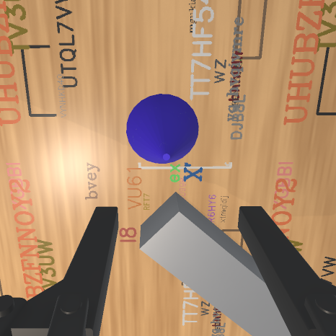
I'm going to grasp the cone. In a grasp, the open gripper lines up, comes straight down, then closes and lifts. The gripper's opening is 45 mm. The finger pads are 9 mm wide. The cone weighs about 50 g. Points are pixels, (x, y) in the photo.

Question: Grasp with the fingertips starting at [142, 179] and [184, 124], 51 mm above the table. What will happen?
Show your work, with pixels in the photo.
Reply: Way in: clear.
The fingers overlap it by 10 mm from their tips.
Width at the pads: 12 mm
Once gripped, the pads press on it about 25° from head-on.
Weight: about 50 g
Center of mass: [163, 135], 1 mm horizontally from the middle of where it's gripped
The pads can hold that.
Answer: It's held firmly, and lifts cleanly.
